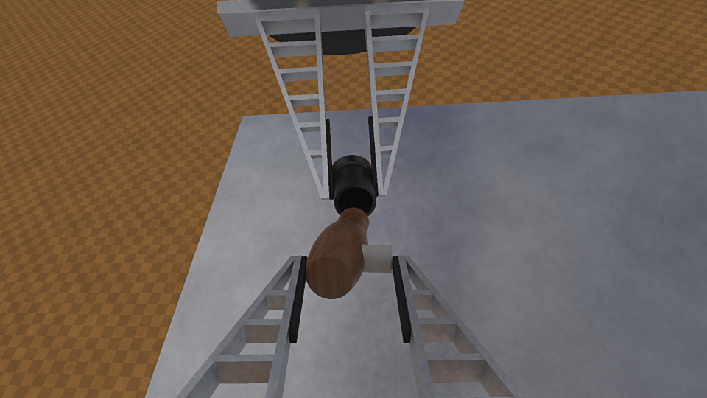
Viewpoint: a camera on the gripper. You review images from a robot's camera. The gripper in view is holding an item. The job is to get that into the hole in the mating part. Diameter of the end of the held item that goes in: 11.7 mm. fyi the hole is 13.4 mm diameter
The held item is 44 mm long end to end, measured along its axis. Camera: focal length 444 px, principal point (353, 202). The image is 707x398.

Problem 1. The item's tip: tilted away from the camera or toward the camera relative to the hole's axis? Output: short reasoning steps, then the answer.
Tip at (354, 221)
30 mm back along its center line: (338, 256)
If it were straight, that would be at (360, 272)
The difference has a component of 15.7 px toward the camera
At about 2.45 px/mm, that's 15.7 / 2.45 = 6.4 mm
Its back end leans asin(6.4 / 30) = 12° that way, so its tip points away from the camera
Answer: away
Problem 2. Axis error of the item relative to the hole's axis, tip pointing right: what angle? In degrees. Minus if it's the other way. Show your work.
Tip at (354, 221)
30 mm back along its center line: (338, 256)
If it were straight, that would be at (360, 272)
The difference has a component of 19.4 px left
At about 3.11 px/mm, that's 19.4 / 3.11 = 6.2 mm
Its back end leans asin(6.2 / 30) = 12° that way, so its tip points right
Answer: 12
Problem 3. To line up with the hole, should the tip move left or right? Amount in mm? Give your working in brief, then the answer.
Tip at (354, 221), hole at (355, 202)
Gap along the axis ≈ 4.3 mm
Pushed straight in, it lands at (353, 215)
Its miss has a component of 3.5 px left
Scale that way ≈ 2.59 px/mm
Offset = 3.5 / 2.59 = 1.4 mm
Answer: right, 1.4 mm
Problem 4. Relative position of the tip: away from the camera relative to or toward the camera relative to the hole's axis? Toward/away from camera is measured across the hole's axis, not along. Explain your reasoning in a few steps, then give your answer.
Tip at (354, 221), hole at (355, 202)
Gap along the axis ≈ 4.3 mm
Pushed straight in, it lands at (353, 215)
Its miss has a component of 12.2 px away from the camera
Scale that way ≈ 2.2 px/mm
Offset = 12.2 / 2.2 = 5.5 mm
Answer: away
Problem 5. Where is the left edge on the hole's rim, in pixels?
(338, 205)
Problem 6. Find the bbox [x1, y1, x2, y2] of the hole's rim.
[338, 187, 372, 217]
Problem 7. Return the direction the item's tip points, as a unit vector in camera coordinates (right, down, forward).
[0.17, -0.33, 0.93]
